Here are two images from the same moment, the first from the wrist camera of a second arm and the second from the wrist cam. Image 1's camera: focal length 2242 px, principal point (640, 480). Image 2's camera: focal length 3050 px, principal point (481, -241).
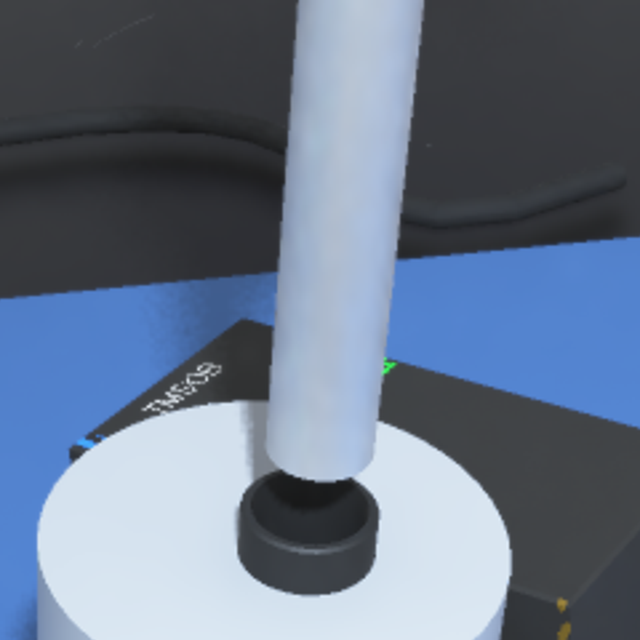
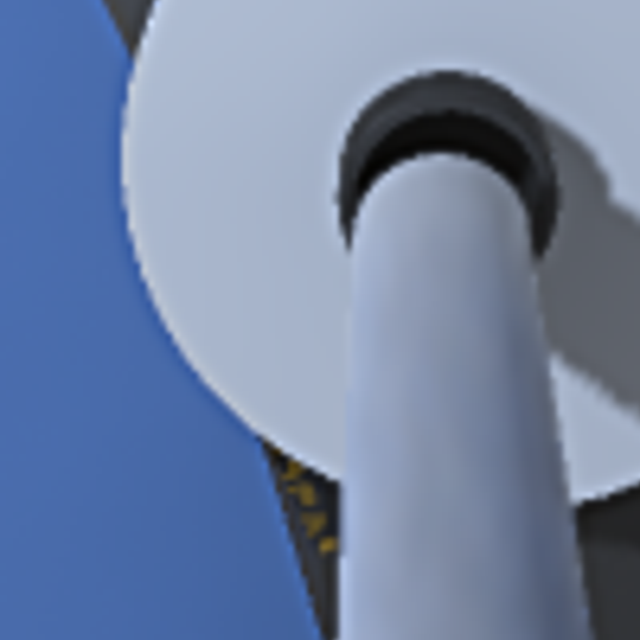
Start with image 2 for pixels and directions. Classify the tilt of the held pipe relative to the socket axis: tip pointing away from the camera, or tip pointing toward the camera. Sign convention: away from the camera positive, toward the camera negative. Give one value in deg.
0
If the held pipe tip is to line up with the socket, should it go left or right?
Right
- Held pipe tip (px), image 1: (320, 447)
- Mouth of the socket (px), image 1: (310, 506)
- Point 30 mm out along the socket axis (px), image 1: (329, 297)
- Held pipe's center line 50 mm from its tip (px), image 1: (355, 64)
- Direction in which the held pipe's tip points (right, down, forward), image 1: [-0.16, 0.79, 0.60]
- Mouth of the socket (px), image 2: (448, 202)
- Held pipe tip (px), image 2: (441, 240)
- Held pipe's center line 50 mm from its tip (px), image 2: (456, 511)
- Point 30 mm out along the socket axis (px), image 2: (457, 335)
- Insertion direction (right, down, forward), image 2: [-0.03, -0.14, 0.99]
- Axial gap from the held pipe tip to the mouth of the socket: 9 mm
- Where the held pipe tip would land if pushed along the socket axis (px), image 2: (439, 202)
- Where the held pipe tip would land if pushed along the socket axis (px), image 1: (314, 509)
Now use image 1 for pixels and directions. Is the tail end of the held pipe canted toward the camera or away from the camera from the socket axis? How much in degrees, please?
0°
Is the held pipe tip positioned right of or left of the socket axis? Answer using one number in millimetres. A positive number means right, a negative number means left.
0
